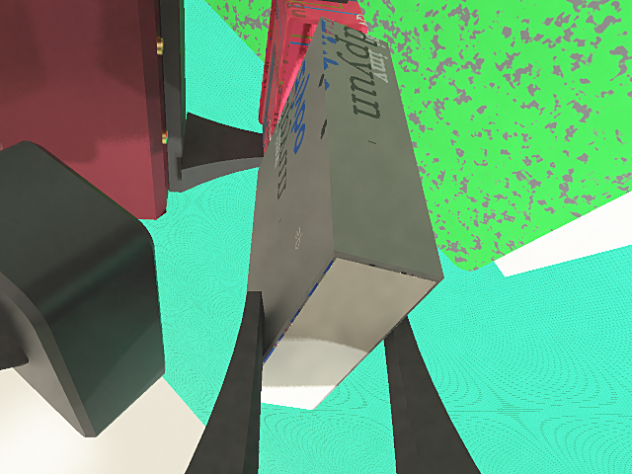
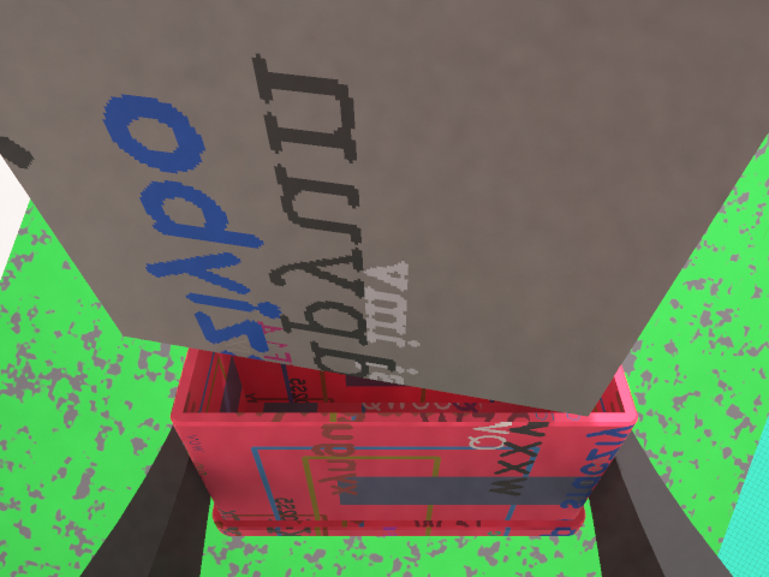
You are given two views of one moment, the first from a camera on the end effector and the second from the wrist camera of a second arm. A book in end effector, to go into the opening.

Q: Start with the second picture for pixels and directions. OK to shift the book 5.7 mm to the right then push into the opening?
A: Not yet. Tilt the book's rear end 5° away from the viewer, pivoting on its leading end. Turn it 11° anticlockwise, as seen from its rear end. Then make that move, and guide it straight in.
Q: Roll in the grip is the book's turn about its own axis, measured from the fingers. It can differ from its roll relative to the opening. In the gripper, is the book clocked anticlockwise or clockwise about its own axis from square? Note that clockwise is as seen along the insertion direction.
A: clockwise
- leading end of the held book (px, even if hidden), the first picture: (315, 112)
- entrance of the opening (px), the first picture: (310, 110)
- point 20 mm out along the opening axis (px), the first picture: (316, 147)
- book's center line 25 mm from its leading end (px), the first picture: (317, 162)
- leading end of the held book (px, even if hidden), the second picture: (362, 309)
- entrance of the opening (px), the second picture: (402, 348)
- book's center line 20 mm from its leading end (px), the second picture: (355, 204)
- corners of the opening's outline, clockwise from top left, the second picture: (212, 294), (588, 294), (625, 412), (182, 412)
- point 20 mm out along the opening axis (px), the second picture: (406, 252)
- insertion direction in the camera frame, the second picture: [0.00, 0.67, 0.74]
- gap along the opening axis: 9.4 mm
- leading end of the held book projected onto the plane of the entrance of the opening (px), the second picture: (363, 350)
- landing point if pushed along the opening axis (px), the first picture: (312, 96)
